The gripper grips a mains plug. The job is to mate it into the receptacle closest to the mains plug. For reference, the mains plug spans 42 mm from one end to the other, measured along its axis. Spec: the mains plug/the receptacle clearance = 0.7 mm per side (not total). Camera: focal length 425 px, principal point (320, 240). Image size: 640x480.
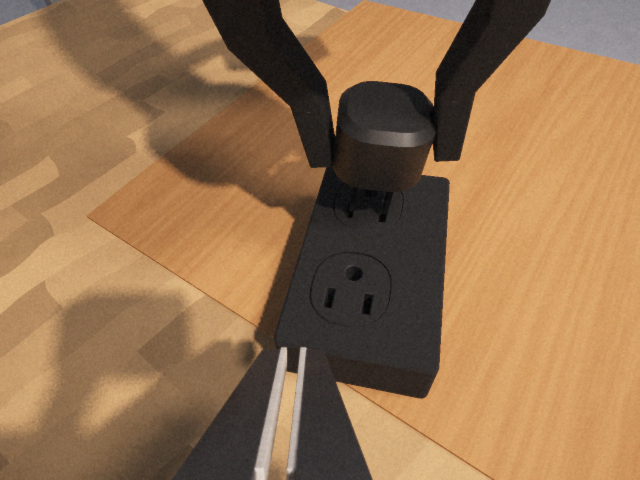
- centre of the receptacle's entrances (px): (368, 202)
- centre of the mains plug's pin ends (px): (368, 197)
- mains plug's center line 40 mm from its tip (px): (387, 111)
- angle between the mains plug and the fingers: 12 degrees
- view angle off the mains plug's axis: 43 degrees
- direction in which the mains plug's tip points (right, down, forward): [-0.05, 0.59, 0.81]
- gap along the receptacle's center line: 3 mm
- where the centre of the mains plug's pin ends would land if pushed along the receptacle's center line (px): (368, 202)

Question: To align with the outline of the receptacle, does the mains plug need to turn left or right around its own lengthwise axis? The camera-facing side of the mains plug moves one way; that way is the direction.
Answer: left

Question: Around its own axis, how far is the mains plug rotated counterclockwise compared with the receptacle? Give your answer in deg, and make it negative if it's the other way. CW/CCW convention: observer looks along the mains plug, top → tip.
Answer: 7

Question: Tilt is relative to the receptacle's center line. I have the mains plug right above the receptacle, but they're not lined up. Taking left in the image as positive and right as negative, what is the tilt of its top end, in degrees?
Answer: -6°

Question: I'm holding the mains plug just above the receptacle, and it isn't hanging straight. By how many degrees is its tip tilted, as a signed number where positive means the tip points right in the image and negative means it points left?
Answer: -6°
